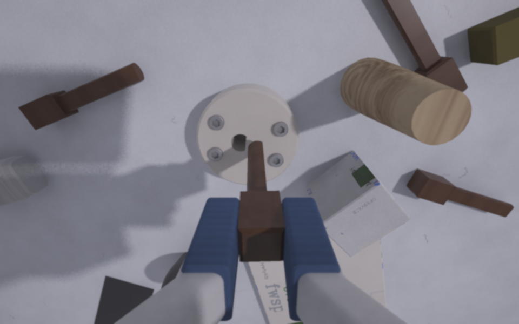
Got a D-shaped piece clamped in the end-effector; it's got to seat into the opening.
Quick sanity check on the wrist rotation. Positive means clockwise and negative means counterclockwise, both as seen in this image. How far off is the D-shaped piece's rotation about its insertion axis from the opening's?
-5.9°
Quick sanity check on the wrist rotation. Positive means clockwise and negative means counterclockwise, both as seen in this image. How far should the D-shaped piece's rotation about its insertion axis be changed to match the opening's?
5.9°
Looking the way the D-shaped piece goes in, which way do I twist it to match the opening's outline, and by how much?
Clockwise, 5.9°
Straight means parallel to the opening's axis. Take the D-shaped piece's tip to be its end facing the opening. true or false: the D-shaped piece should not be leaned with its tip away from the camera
false
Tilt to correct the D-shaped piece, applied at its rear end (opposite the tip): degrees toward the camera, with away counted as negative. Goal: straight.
3.5°
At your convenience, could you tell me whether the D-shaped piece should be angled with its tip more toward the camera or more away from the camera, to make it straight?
Away
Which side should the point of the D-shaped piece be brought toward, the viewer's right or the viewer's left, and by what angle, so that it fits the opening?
The viewer's right, 2.7°
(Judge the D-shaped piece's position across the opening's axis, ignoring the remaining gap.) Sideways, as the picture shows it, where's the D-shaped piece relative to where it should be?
Too far right
